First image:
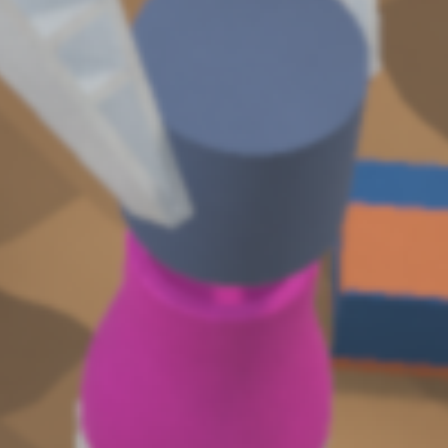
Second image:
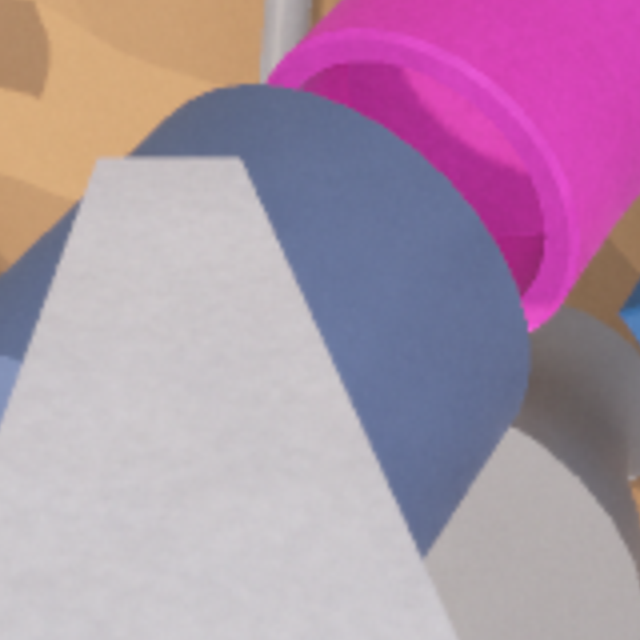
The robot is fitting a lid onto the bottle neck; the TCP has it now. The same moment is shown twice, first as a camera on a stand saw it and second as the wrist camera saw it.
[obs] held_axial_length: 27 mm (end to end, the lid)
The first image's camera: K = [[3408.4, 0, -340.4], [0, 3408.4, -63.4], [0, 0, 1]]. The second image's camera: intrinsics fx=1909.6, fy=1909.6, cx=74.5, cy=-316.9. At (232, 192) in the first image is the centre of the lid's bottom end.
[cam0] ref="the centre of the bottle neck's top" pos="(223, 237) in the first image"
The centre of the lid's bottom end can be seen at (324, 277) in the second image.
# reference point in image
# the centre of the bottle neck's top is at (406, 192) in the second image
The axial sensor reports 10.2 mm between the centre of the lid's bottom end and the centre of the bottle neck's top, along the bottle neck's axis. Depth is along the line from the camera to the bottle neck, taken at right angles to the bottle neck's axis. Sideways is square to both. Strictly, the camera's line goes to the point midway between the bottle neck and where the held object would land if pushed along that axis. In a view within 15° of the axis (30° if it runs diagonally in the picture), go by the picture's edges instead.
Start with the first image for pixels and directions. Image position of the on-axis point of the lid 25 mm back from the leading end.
(246, 67)
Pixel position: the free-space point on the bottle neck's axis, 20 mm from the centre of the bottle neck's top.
(234, 142)
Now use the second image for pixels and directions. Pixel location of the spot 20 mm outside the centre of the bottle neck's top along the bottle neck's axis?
(250, 377)
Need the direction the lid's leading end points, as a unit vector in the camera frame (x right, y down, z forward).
[0.58, -0.35, 0.74]
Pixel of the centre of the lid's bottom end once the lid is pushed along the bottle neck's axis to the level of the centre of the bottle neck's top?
(398, 189)
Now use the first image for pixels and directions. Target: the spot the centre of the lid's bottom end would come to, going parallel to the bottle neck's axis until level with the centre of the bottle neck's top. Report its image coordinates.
(226, 240)
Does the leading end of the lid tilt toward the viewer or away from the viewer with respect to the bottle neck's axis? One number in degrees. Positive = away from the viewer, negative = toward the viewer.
0
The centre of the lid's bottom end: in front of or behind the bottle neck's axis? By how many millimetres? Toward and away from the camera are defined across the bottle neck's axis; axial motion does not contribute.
in front, 0.3 mm
